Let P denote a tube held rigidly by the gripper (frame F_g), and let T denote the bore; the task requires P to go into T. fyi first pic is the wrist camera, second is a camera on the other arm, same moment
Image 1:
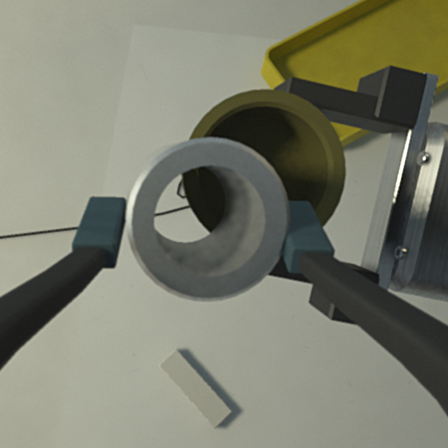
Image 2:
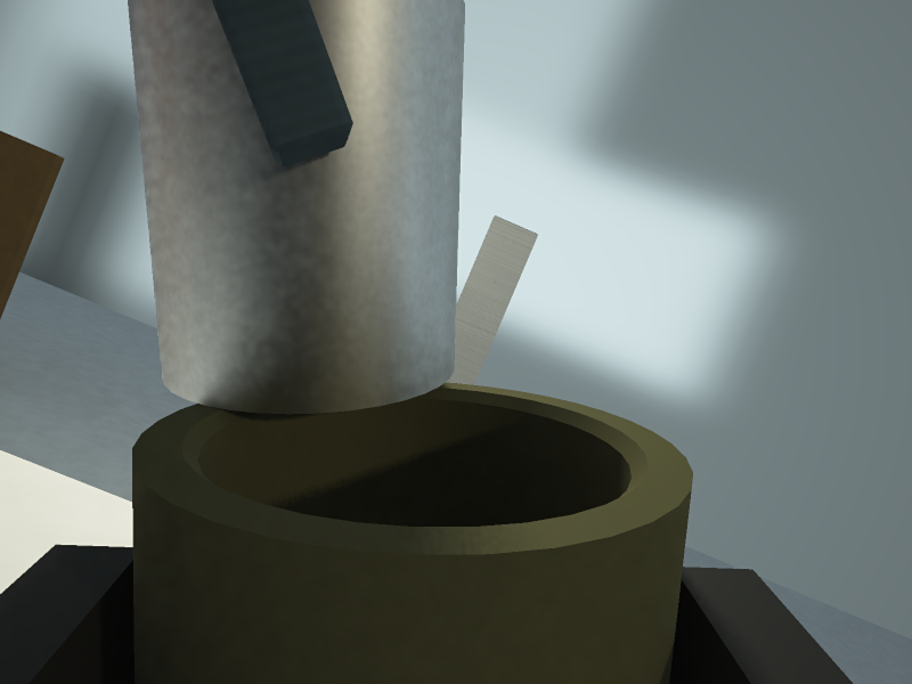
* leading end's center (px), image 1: (185, 202)
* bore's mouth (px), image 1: (264, 171)
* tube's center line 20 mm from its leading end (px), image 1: (194, 209)
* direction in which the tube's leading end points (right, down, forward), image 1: [-0.10, -0.11, 0.99]
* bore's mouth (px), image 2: (420, 432)
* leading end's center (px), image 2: (315, 364)
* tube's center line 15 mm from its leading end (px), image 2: (312, 253)
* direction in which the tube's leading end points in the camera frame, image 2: [-0.03, 0.97, 0.25]
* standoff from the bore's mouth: 0.0024 m
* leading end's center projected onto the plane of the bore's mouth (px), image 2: (315, 381)
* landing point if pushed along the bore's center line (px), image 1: (185, 202)
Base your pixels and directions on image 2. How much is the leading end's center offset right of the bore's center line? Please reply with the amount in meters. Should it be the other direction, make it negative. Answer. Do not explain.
-0.0124
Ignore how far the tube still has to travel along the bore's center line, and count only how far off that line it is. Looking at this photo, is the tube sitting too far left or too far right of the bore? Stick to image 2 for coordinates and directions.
It's sitting too far left.
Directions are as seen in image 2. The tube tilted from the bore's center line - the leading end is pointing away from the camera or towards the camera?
away
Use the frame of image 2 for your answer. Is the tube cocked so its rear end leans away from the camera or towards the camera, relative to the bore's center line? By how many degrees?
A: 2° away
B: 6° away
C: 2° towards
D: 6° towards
D
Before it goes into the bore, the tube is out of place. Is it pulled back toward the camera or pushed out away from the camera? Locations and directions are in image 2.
Pushed out
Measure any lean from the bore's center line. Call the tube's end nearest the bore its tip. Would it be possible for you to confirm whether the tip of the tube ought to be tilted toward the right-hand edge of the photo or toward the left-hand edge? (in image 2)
It ought to be tilted toward the left-hand edge.
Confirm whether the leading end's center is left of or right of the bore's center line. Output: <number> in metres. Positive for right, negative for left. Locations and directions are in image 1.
-0.0250
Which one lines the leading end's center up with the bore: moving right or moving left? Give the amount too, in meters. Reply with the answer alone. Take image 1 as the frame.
0.0250 m right
